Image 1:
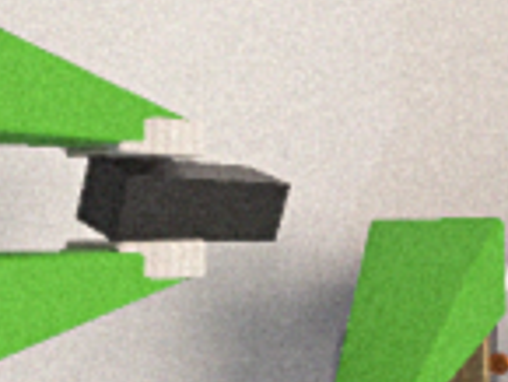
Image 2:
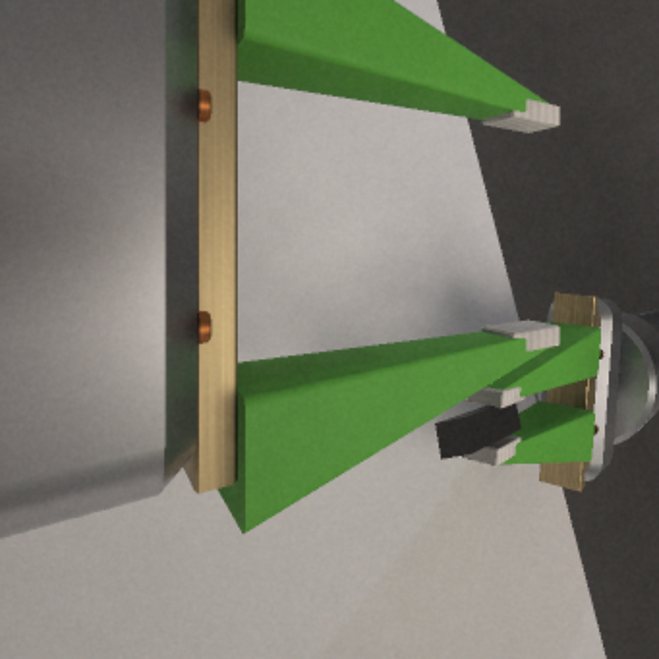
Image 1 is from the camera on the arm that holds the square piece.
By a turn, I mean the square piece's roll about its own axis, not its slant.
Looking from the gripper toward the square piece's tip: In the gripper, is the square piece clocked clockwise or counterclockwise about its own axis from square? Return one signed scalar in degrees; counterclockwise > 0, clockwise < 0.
-20

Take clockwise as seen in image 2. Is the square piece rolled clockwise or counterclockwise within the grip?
Counterclockwise

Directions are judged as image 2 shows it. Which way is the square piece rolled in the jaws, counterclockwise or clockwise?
Counterclockwise
